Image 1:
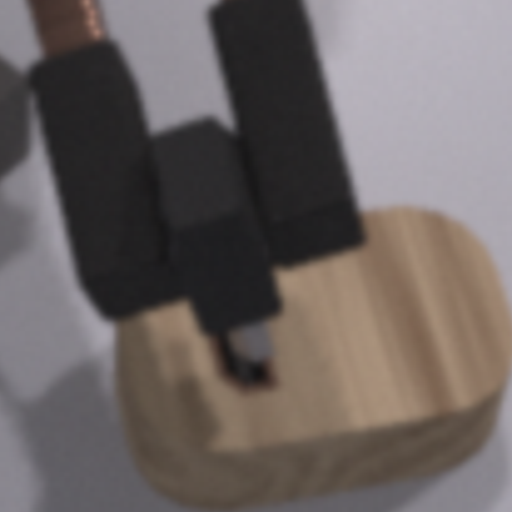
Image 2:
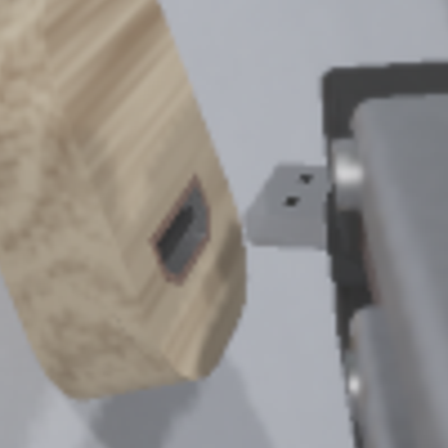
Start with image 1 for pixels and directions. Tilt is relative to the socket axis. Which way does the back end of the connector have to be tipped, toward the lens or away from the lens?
Away from the lens
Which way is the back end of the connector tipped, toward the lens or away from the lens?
Toward the lens
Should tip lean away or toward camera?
toward
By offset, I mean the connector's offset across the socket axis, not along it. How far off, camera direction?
2 mm too close to the camera.
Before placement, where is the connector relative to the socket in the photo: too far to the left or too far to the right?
It's too far to the right.
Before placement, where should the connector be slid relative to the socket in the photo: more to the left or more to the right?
It should be slid more to the left.
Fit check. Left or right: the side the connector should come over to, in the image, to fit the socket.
Left
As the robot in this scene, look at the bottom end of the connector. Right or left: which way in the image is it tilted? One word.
right
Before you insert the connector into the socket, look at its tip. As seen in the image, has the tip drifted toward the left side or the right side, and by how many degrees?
The right side, 15 degrees
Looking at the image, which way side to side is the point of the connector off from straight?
Right
